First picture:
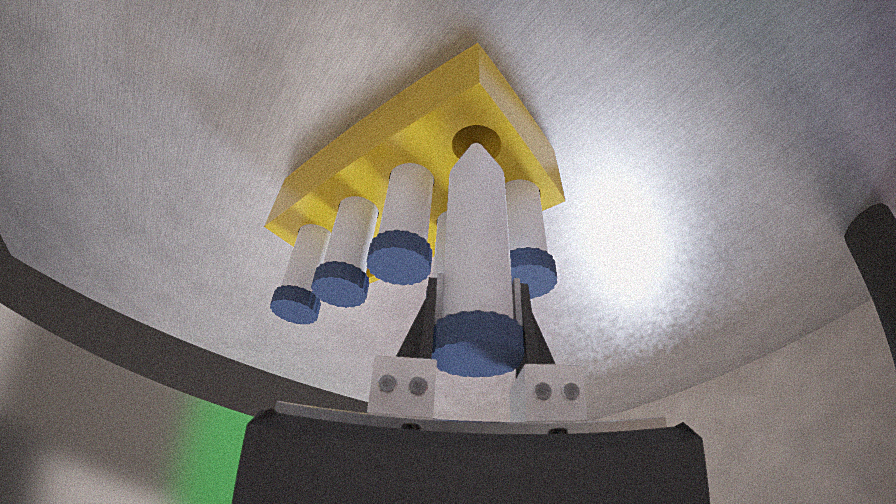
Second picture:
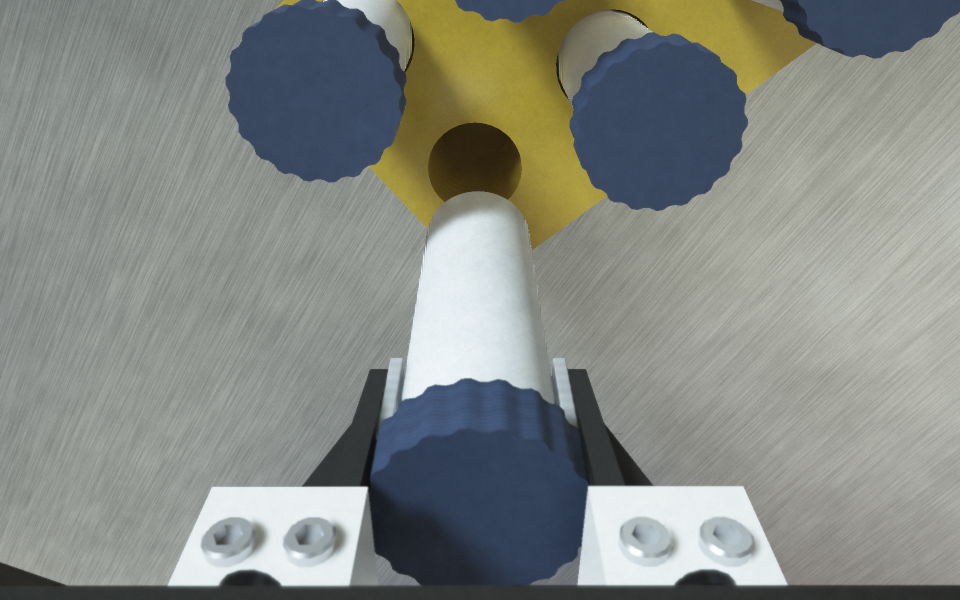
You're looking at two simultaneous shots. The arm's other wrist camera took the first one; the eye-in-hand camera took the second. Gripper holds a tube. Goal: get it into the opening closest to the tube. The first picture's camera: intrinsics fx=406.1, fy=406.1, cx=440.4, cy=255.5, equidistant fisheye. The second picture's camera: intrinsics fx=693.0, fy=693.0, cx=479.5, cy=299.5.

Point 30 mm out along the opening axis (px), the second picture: [474, 214]
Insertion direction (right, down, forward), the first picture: [0.06, -0.79, 0.60]
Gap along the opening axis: 9.8 mm

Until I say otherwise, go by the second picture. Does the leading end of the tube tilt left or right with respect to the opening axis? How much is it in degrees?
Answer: 0°
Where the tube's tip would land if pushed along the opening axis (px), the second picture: [477, 190]
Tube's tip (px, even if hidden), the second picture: [478, 204]
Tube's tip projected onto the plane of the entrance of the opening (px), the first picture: [476, 135]
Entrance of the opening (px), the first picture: [476, 145]

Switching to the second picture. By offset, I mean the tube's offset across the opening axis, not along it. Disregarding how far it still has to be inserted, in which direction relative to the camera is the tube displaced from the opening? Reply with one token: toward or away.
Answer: away

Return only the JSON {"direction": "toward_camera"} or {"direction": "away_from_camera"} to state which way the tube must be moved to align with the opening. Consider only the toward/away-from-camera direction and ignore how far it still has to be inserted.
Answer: {"direction": "toward_camera"}
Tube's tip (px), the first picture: [476, 148]
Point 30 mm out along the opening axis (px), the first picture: [476, 187]
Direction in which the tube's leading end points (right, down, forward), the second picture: [0.00, -0.50, 0.87]
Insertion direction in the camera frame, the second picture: [-0.01, -0.50, 0.87]
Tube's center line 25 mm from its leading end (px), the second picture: [477, 247]
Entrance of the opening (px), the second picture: [474, 169]
